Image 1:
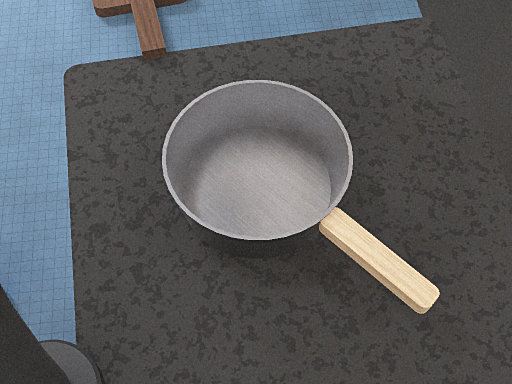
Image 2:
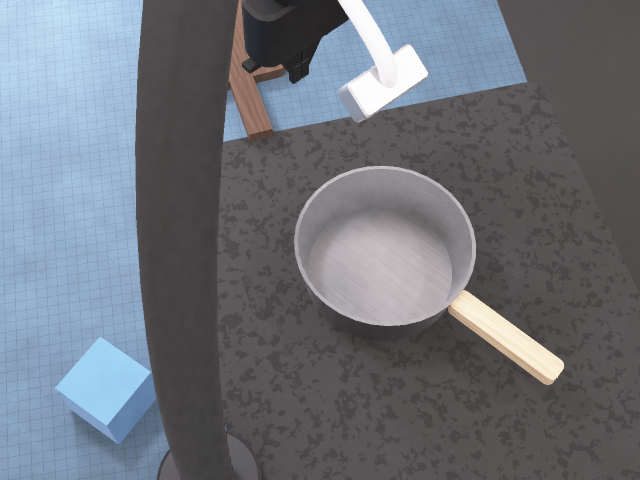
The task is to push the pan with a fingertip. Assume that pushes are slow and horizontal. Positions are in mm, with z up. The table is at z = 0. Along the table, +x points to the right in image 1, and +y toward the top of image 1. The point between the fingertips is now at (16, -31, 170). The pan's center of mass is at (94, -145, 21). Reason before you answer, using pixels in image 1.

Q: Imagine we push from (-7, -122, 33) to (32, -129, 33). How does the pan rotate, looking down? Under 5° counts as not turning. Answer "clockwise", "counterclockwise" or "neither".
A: Center of mass: (261, 180)
Path: (154, 153) to (195, 160)
Looking along the push, its line passes 4 mm left of the center of mass.
That leaves almost no lever to turn it.
Answer: neither
